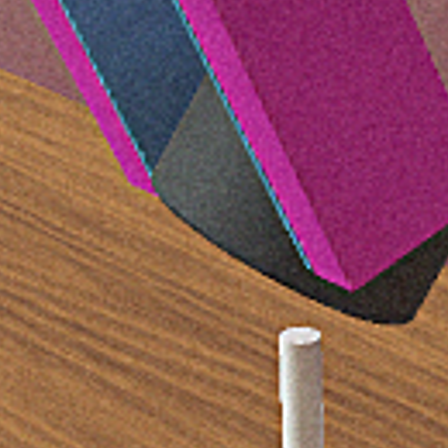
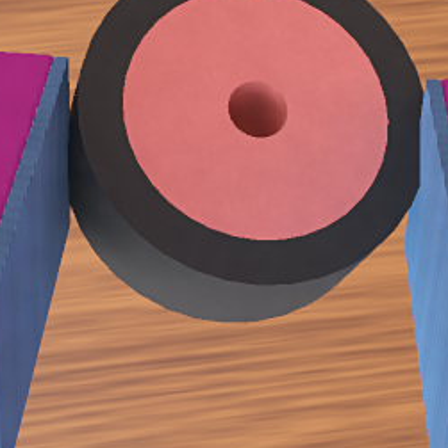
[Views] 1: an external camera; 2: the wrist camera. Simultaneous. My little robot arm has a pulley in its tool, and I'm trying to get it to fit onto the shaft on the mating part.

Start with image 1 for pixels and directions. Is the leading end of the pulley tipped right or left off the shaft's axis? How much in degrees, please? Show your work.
Leading end at [279, 251]
10 mm back along its center line: [317, 183]
If it were straight, that would be at [276, 177]
The difference has a component of 40.7 px right
At about 8.0 px/mm, that's 40.7 / 8.0 = 5.1 mm
Its back end leans asin(5.1 / 10) = 31° that way, so its leading end points left
Answer: 31° left

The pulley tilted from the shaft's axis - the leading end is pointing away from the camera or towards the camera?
Towards

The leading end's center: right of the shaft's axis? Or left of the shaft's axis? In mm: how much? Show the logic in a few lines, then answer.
Leading end at [279, 251], shaft at [300, 335]
Gap along the axis ≈ 10.6 mm
Pushed straight on, it lands at [282, 329]
Its miss has a component of 17.6 px left
Scale that way ≈ 7.91 px/mm
Offset = 17.6 / 7.91 = 2.2 mm
Answer: 2.2 mm left

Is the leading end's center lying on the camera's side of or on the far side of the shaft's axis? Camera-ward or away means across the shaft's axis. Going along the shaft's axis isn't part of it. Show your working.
Leading end at [279, 251], shaft at [300, 335]
Gap along the axis ≈ 10.6 mm
Pushed straight on, it lands at [282, 329]
Its miss has a component of 7.1 px away from the camera
Scale that way ≈ 3.15 px/mm
Offset = 7.1 / 3.15 = 2.3 mm
Answer: Far side
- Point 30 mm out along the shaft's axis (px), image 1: [292, 112]
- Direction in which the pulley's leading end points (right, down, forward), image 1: [-0.47, 0.86, 0.20]
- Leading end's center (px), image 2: [225, 163]
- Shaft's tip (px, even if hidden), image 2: [244, 140]
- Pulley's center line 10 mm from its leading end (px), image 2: [244, 132]
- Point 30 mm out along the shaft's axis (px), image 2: [268, 192]
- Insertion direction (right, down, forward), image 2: [-0.08, -0.11, 0.99]
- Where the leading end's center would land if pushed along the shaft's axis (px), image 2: [219, 146]

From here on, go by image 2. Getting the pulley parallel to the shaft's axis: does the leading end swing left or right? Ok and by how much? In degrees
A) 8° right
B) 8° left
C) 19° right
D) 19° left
A

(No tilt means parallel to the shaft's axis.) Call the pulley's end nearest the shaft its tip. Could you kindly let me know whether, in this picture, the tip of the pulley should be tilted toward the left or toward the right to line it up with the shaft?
The tip should be tilted toward the right.
